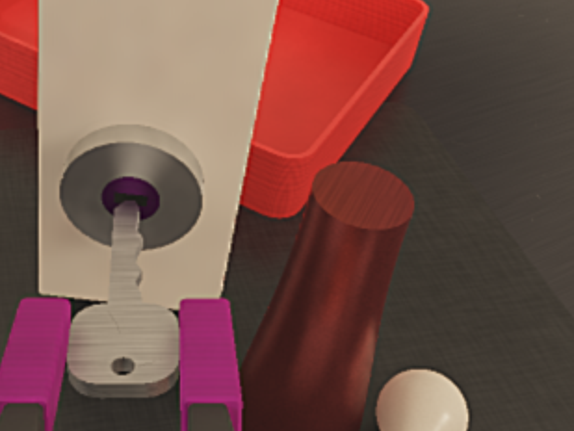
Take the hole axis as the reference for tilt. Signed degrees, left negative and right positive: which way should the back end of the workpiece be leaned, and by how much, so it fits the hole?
-4°

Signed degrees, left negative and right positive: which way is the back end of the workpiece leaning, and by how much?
+4°

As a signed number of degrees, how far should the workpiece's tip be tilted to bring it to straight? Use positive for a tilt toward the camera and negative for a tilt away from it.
+6°

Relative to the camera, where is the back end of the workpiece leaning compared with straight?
Toward the camera

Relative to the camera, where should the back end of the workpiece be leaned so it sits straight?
Away from the camera

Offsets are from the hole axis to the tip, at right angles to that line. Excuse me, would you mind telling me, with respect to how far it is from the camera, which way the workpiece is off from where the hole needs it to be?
Too far from the camera

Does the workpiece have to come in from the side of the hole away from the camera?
Yes
